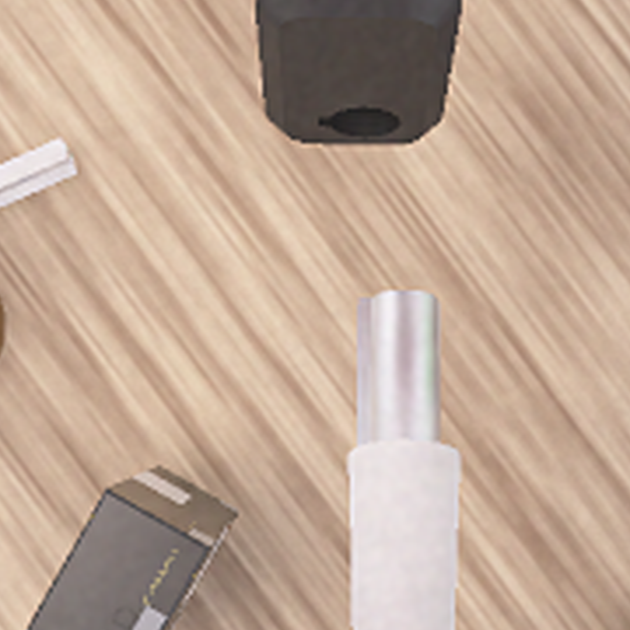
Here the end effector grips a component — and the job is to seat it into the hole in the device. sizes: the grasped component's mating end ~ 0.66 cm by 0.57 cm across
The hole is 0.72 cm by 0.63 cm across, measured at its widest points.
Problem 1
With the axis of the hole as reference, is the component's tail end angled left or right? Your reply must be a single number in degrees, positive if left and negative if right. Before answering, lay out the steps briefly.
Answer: Tip at (404, 300)
20 mm back along its center line: (404, 547)
If it were straight, that would be at (402, 547)
The difference has a component of 1.3 px right
At about 12.93 px/mm, that's 1.3 / 12.93 = 0.1 mm
Its tail end leans asin(0.1 / 20) = 0° that way
Answer: 0
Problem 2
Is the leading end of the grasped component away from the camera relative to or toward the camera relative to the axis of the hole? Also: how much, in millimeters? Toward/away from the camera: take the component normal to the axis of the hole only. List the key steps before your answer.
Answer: Tip at (404, 300), hole at (364, 122)
Gap along the axis ≈ 17.9 mm
Pushed straight in, it lands at (406, 96)
Its miss has a component of 26.8 px toward the camera
Scale that way ≈ 4.94 px/mm
Offset = 26.8 / 4.94 = 5.4 mm
Answer: 5.4 mm toward
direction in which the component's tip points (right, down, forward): [0.01, -0.97, 0.26]
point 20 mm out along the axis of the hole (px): (360, 343)
